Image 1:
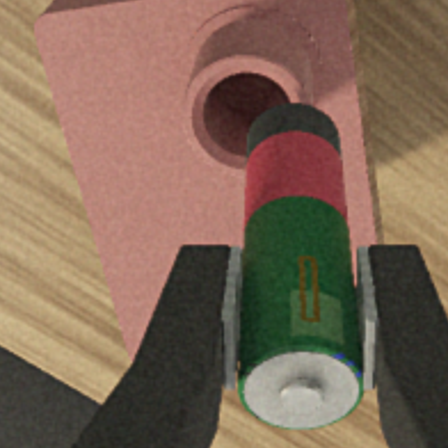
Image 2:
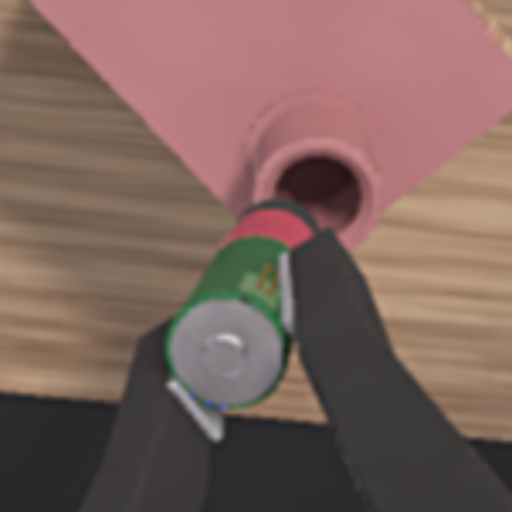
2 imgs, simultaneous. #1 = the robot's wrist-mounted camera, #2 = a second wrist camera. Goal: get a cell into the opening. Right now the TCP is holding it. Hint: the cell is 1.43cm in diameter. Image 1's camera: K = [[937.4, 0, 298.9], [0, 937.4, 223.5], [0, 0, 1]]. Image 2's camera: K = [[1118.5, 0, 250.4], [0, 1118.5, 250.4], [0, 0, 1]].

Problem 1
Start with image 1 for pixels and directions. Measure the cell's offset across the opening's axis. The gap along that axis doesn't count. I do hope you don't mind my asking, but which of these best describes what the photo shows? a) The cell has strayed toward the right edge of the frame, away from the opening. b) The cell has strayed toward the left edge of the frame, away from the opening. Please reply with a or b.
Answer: a
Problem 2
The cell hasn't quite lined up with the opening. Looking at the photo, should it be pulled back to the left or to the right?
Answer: It should be pulled back to the left.
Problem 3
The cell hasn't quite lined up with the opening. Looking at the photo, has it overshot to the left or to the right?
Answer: It has overshot to the right.
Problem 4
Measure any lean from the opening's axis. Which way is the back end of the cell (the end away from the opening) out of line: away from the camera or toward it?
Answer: Away from the camera
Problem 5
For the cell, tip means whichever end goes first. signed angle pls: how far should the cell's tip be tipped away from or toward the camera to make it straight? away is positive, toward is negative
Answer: +11°
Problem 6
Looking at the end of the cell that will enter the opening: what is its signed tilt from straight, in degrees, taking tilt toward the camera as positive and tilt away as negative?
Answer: 11°
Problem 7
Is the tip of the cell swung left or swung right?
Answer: It's swung left.
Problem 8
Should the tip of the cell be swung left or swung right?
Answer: It should be swung right.
